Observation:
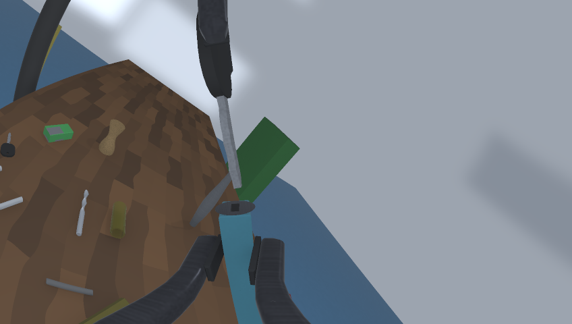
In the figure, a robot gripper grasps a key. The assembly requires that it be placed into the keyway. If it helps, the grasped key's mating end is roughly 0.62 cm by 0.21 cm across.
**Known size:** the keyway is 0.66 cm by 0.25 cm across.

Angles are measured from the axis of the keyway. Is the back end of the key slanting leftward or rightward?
It slants leftward.
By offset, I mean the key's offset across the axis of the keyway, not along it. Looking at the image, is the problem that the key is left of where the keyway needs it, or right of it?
It's right of it.
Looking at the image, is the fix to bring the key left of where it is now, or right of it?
The fix is to bring it left.
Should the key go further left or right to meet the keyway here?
left
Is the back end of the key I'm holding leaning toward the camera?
No.
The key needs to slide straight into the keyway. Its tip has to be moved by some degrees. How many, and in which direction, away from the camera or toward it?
3 degrees, away from the camera.
